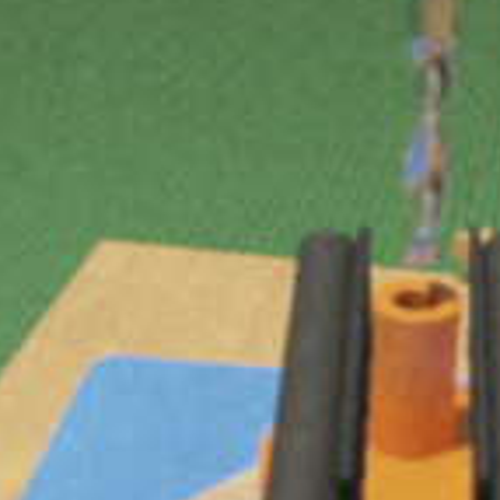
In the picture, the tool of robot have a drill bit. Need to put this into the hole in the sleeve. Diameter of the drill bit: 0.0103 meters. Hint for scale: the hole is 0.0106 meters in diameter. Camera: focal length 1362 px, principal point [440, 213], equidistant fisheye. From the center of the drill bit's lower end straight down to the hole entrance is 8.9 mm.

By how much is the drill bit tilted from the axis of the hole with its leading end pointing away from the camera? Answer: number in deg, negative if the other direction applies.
0.0
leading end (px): [421, 260]
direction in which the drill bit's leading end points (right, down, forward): [-0.05, 0.91, 0.41]
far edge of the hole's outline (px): [417, 286]
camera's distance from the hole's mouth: 29.8 cm
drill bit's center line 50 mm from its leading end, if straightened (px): [433, 38]
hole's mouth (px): [416, 297]
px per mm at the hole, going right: 4.6
